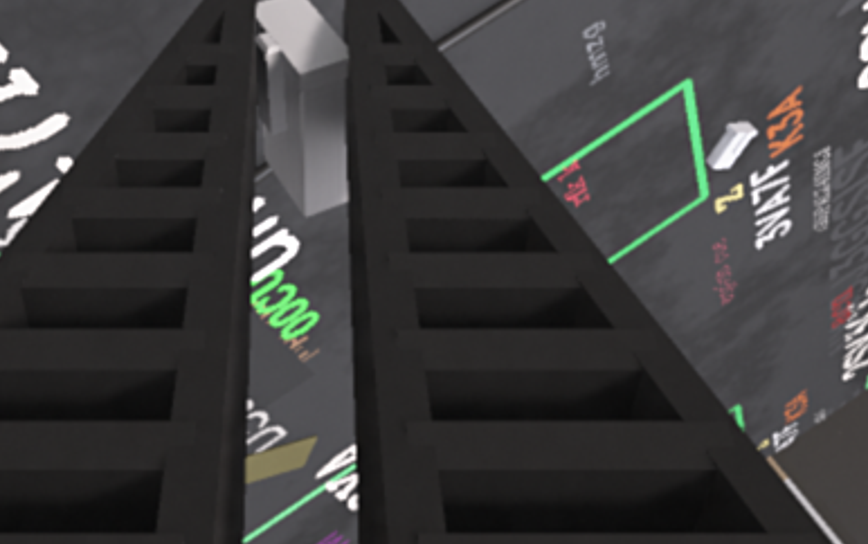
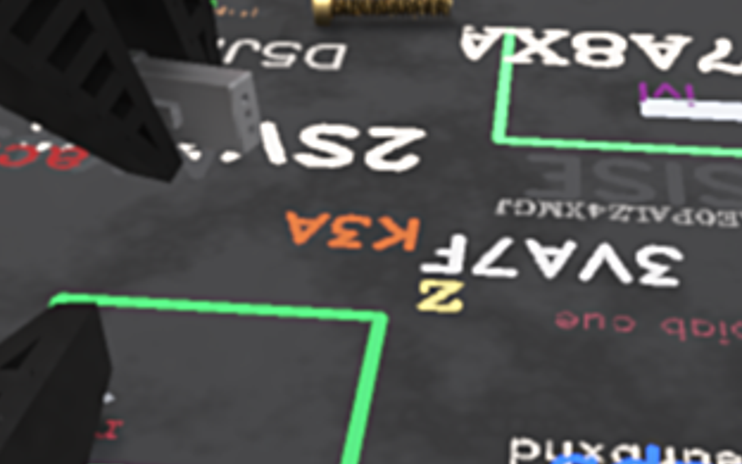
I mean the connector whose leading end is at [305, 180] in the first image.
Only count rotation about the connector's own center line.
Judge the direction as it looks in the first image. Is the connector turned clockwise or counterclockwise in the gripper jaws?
Counterclockwise
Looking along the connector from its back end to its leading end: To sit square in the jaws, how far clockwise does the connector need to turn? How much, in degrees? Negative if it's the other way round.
26
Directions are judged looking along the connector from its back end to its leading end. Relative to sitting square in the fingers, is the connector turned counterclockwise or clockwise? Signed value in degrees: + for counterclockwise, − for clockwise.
26
